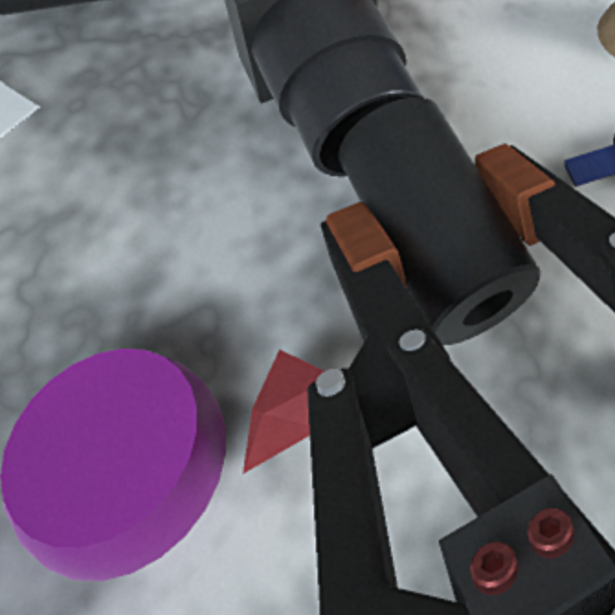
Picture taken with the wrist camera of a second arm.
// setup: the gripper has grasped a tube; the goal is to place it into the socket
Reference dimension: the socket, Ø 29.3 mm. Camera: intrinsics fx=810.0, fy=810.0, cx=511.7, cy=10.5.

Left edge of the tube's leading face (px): (341, 164)
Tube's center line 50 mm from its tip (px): (483, 299)
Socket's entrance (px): (373, 135)
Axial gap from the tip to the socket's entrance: 2.2 mm
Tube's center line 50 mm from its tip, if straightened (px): (483, 299)

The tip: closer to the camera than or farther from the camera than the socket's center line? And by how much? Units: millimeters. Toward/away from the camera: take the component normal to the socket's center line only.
Farther, 0.7 mm
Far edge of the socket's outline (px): (387, 160)

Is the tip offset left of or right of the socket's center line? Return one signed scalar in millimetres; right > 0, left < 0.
4.0
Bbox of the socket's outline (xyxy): [319, 96, 423, 173]

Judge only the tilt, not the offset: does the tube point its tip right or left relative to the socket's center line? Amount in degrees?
0 degrees

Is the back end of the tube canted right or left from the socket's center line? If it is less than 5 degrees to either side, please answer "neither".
neither
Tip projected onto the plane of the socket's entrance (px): (387, 129)
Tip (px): (390, 135)
